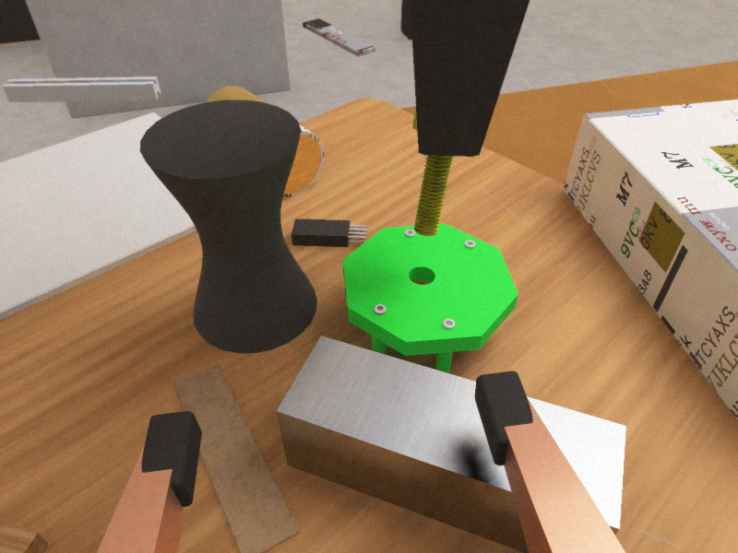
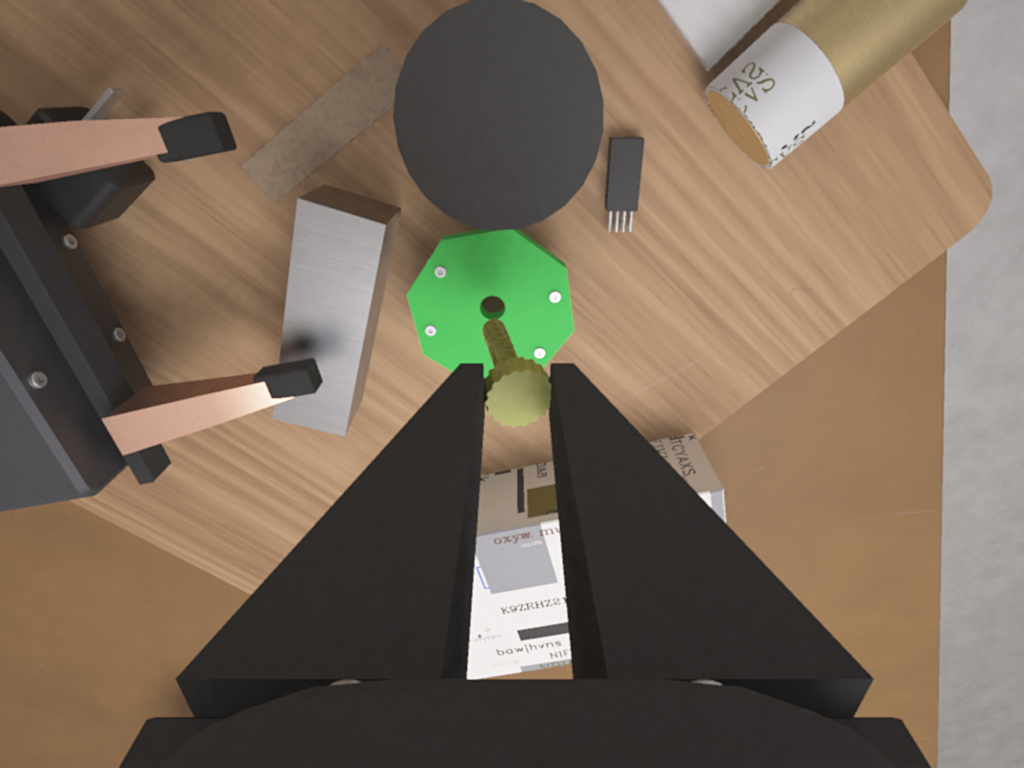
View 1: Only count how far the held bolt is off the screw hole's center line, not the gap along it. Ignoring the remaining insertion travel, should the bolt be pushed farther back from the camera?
No.
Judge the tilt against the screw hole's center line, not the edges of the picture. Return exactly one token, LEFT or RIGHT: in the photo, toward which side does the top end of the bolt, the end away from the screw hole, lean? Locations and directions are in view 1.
RIGHT
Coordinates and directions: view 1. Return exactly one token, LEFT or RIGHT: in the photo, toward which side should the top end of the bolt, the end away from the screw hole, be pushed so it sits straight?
LEFT
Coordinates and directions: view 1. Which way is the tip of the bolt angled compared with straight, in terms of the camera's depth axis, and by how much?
Toward the camera, 12.5°
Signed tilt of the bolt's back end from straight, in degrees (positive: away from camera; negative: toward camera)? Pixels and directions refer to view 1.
+12.5°
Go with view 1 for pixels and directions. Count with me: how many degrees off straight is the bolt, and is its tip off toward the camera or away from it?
12.5 degrees, toward the camera.
